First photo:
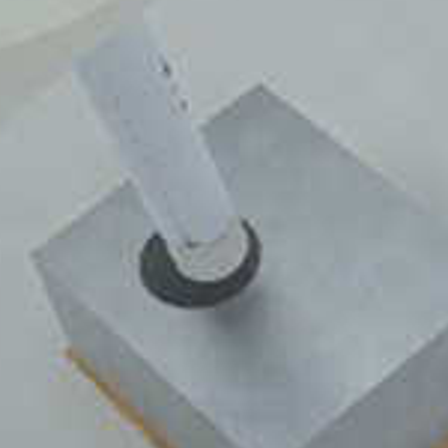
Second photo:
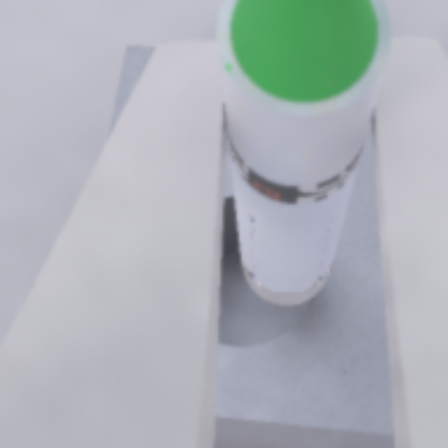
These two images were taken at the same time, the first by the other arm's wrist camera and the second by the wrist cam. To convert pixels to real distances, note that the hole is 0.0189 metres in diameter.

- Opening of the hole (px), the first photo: (199, 258)
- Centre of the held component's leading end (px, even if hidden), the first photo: (212, 251)
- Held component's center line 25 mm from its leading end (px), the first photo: (165, 156)
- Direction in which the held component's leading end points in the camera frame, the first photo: [0.21, 0.46, 0.86]
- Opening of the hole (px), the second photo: (243, 268)
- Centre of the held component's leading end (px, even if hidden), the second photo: (286, 258)
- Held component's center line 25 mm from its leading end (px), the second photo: (289, 216)
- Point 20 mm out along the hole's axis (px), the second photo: (236, 214)
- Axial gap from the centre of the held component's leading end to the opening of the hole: 7 mm
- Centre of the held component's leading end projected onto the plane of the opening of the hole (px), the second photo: (287, 275)
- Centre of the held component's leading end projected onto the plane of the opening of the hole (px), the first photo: (221, 280)

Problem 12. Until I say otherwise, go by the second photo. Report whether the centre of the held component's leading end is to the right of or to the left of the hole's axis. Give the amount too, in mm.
5 mm right

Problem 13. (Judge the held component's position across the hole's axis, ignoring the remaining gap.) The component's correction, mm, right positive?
-5 mm

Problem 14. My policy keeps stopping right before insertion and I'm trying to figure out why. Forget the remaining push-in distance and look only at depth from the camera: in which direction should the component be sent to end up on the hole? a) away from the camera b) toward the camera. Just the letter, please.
a

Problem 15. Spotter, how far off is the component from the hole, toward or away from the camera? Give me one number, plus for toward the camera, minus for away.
+2 mm

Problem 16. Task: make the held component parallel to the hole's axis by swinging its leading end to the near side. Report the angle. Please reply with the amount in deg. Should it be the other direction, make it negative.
7.6

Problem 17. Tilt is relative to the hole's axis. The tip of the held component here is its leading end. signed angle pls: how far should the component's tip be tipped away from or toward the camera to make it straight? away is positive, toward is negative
-7.6°

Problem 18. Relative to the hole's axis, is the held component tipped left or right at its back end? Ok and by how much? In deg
0.8 degrees right

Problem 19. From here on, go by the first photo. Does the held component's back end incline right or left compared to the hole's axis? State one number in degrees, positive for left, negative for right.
5.5

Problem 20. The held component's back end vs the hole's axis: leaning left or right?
Left
